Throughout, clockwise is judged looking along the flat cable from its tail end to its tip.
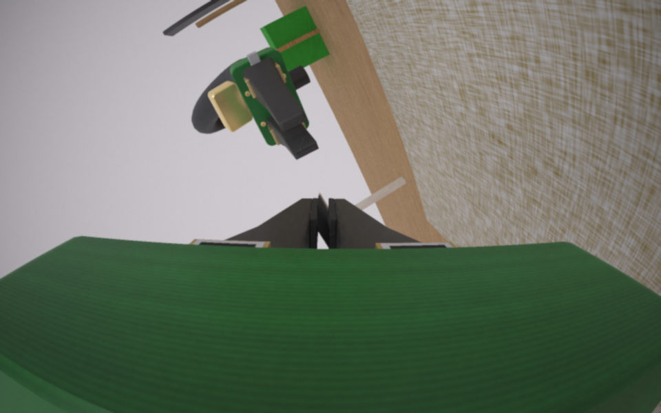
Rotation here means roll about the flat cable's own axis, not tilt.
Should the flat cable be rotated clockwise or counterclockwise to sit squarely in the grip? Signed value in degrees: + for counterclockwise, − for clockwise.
-30.8
